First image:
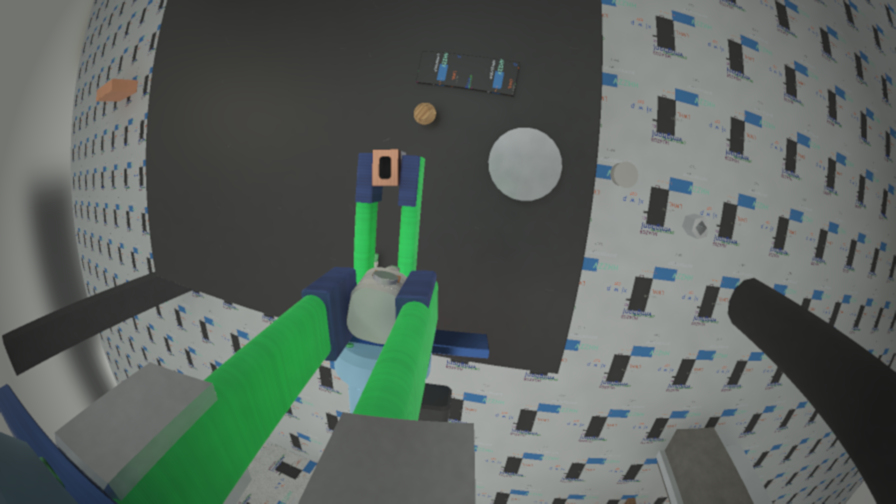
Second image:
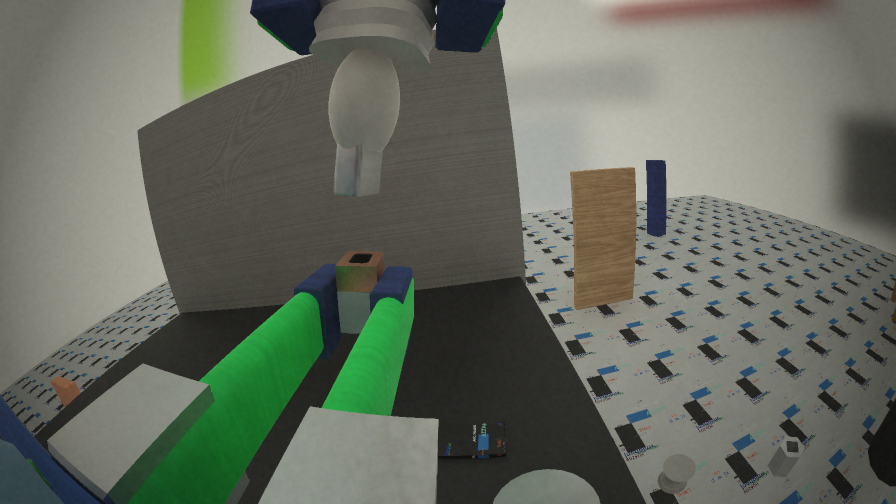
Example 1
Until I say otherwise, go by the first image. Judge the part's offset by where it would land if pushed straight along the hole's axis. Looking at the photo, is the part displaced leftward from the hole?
No
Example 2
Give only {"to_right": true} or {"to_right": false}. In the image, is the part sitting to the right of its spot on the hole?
{"to_right": true}
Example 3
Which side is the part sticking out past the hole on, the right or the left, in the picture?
right
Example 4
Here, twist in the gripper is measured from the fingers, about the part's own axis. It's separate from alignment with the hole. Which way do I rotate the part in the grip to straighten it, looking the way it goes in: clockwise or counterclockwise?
counterclockwise
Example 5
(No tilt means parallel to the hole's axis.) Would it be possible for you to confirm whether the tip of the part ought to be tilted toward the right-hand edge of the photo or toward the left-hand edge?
It ought to be tilted toward the right-hand edge.
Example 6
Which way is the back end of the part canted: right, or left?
It's canted right.
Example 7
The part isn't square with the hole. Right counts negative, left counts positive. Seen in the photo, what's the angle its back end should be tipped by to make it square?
4°
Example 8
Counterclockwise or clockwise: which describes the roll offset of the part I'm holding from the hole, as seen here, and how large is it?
Clockwise, 14°.
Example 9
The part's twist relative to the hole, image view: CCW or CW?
CW
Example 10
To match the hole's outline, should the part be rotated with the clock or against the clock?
against
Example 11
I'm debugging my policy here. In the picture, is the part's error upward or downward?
Downward
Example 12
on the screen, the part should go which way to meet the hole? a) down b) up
b
